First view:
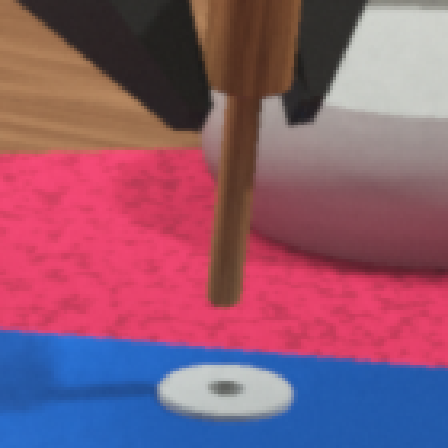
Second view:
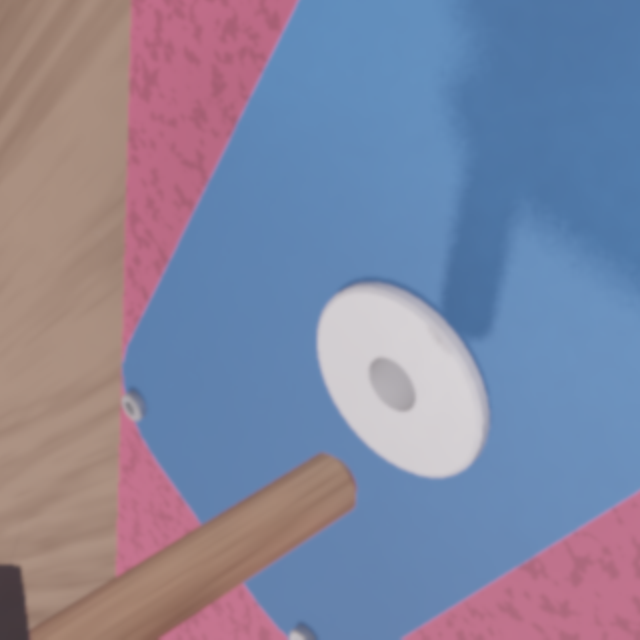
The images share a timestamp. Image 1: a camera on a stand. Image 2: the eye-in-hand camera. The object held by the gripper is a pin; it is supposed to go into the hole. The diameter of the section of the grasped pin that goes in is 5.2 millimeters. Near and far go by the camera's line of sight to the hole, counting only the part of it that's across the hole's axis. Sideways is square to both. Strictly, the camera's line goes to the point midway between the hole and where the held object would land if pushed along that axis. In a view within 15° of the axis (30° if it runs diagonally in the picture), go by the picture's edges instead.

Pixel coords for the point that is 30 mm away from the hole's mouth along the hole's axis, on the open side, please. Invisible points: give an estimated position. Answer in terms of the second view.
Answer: [134, 575]
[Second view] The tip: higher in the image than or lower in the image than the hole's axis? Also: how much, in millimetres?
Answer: lower, 4 mm
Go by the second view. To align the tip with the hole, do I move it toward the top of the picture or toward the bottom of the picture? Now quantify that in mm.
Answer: up, 4 mm
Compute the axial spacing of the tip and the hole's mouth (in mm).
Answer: 11 mm
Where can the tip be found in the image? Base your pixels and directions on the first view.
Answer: [223, 303]
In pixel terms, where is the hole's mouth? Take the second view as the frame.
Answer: [391, 384]
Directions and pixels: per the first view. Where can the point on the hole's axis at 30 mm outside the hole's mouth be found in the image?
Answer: [235, 188]
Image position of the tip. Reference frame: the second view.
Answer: [342, 476]
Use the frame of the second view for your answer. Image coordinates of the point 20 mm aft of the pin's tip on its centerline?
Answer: [137, 607]
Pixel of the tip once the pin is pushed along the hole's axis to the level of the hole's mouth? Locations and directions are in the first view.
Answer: [219, 377]
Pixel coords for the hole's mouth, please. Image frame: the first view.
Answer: [225, 388]
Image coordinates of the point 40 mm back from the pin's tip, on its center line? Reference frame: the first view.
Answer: [249, 46]
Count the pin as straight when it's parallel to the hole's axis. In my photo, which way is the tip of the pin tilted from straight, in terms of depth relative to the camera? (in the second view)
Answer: Toward the camera
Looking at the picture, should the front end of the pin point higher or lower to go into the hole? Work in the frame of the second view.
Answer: higher
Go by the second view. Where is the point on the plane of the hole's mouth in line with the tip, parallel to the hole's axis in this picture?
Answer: [426, 410]
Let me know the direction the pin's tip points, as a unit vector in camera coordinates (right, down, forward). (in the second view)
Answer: [0.79, -0.30, 0.54]
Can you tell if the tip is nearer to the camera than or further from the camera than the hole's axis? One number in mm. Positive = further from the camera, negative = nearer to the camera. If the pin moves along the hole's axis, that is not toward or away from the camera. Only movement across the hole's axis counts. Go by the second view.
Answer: -2
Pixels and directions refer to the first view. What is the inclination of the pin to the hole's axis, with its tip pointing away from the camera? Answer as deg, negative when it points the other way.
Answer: 6
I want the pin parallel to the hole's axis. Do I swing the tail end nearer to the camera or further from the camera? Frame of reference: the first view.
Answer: further
